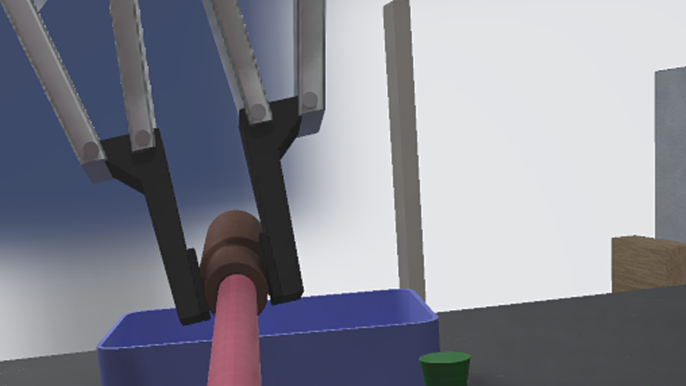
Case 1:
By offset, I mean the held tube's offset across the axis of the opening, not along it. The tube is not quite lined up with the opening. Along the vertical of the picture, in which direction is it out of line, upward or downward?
Upward
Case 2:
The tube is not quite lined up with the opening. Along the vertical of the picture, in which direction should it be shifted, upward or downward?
Downward
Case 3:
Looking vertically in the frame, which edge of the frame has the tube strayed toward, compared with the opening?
The top edge
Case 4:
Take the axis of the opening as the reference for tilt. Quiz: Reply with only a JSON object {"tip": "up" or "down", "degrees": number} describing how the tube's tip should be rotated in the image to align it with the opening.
{"tip": "down", "degrees": 2}
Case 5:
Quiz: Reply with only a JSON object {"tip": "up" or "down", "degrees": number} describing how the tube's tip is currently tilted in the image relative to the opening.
{"tip": "up", "degrees": 2}
